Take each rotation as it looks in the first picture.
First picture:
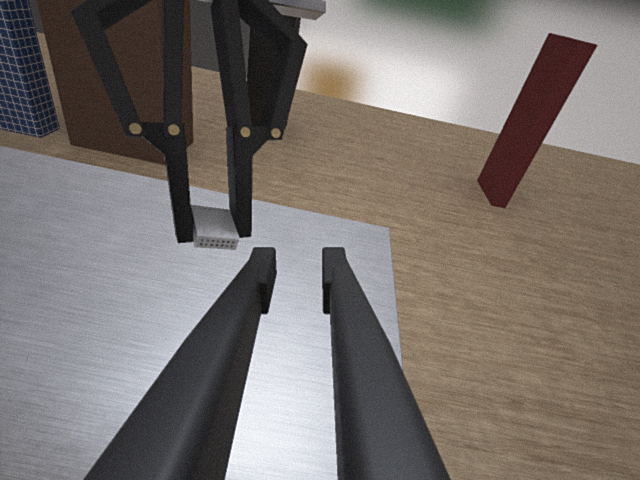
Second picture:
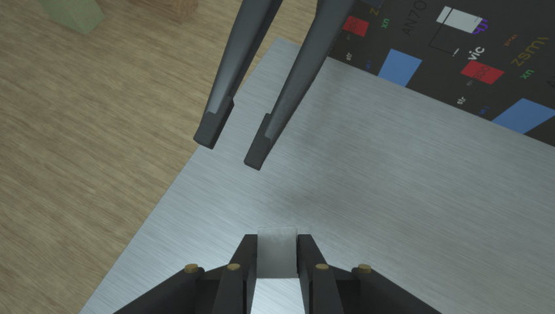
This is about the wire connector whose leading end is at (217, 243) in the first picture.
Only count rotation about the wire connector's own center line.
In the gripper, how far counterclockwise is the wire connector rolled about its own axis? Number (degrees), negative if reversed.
-12
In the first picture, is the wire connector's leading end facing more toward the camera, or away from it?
Toward
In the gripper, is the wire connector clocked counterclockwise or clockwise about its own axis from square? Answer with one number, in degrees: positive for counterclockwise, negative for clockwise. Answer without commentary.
-12
